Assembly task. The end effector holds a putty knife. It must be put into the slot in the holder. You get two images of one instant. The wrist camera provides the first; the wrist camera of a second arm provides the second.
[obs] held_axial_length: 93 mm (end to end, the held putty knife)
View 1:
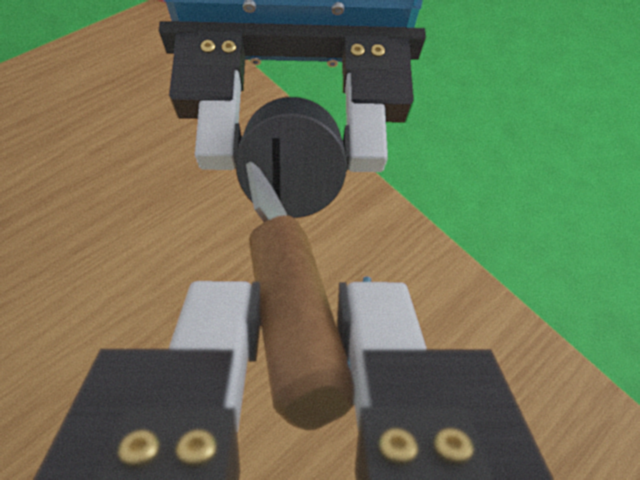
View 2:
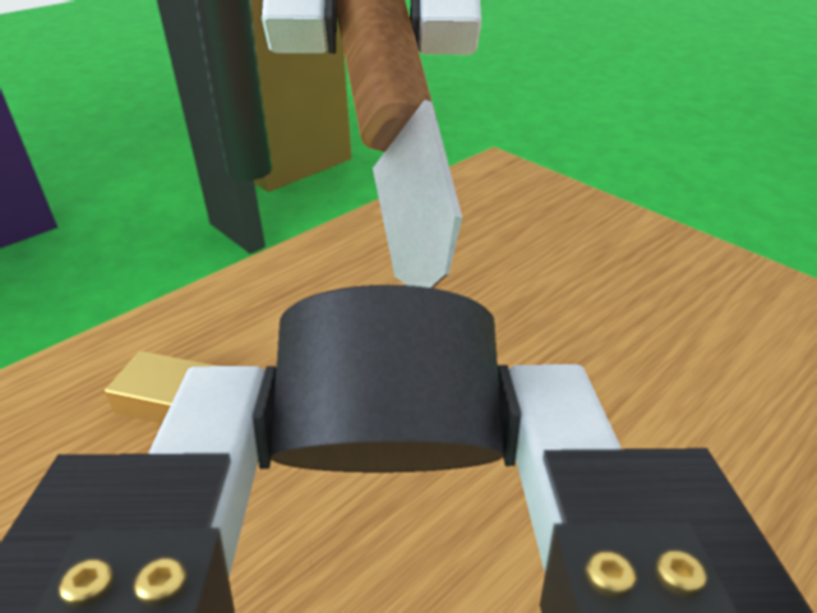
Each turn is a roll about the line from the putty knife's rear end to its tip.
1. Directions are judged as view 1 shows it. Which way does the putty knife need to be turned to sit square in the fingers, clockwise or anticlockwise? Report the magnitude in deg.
Clockwise, 29.1°

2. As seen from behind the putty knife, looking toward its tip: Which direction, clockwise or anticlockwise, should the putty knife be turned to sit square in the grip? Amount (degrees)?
Clockwise, 29.1°

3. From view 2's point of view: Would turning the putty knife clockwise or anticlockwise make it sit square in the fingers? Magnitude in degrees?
Anticlockwise, 29.1°

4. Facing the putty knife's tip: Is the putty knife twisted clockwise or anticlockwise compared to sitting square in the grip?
Clockwise
